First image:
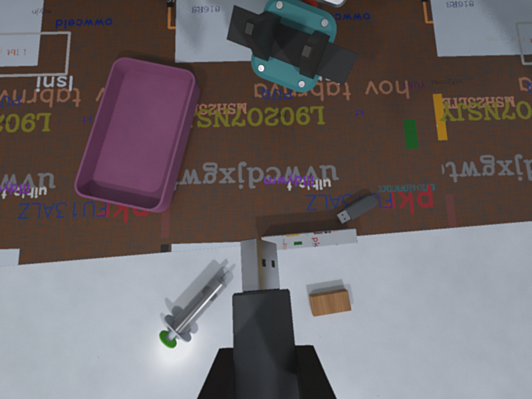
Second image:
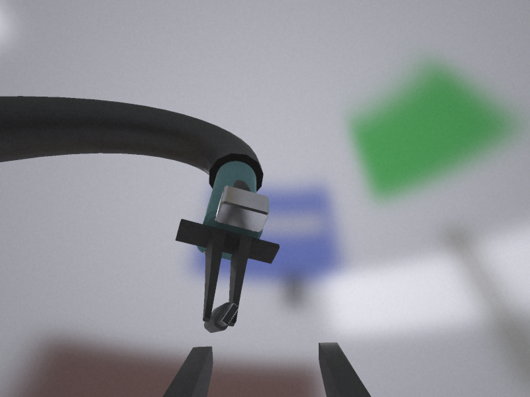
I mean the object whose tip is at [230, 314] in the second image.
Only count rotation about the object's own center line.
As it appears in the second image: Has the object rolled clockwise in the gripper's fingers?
yes
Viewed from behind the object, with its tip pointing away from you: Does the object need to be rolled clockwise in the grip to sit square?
yes
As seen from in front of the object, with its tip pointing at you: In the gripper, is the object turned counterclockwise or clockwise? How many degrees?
clockwise, 26 deg
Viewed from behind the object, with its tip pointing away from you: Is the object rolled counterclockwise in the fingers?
yes
